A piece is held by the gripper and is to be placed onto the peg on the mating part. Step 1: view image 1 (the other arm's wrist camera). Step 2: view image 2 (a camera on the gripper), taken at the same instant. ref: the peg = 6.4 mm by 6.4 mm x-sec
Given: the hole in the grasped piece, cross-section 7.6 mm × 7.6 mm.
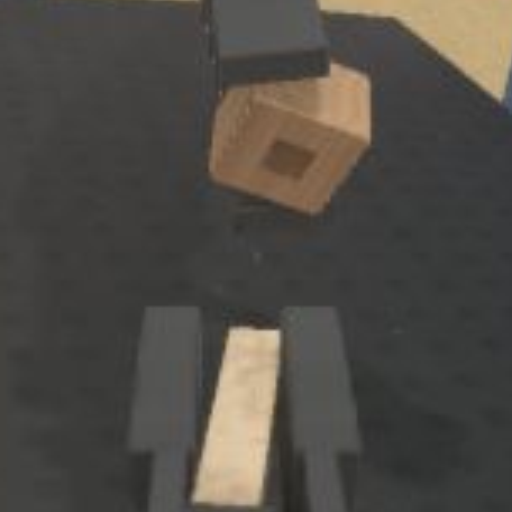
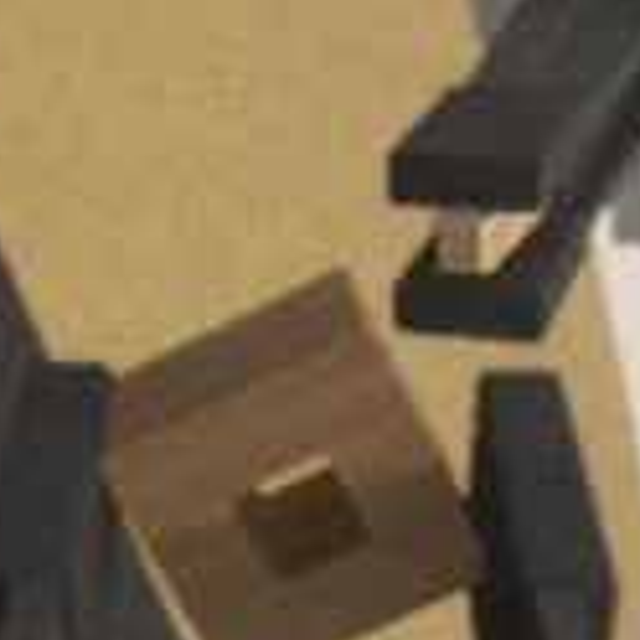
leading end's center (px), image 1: (287, 160)
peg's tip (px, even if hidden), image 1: (256, 349)
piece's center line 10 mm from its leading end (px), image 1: (290, 119)
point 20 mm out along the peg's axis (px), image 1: (269, 274)
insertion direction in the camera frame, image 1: [-0.11, 0.44, -0.89]
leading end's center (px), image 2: (284, 436)
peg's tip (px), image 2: (458, 246)
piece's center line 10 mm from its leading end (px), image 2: (294, 487)
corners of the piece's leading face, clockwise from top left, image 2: (101, 382), (348, 261), (461, 486), (225, 598)
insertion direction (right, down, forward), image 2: [0.36, -0.27, 0.89]
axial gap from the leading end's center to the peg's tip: 60 mm
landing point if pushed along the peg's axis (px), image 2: (471, 247)
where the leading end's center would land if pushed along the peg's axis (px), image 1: (257, 338)

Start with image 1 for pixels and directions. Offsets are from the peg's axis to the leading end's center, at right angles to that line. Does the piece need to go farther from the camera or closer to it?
Farther from the camera, by 1 mm.

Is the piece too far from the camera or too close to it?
Too close to the camera, by 1 mm.

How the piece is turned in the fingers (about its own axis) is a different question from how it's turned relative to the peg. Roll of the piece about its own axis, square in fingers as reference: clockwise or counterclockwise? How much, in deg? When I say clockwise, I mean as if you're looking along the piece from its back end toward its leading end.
counterclockwise, 27°

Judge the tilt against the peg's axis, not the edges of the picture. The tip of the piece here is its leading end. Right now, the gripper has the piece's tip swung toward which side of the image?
Right

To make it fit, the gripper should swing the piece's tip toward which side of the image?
Left

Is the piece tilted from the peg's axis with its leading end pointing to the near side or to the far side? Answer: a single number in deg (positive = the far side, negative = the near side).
24

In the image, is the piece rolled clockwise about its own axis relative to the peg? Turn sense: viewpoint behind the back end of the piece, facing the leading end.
no

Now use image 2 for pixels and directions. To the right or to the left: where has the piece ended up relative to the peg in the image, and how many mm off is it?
To the right, 1 mm

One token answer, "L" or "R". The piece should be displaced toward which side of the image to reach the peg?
L
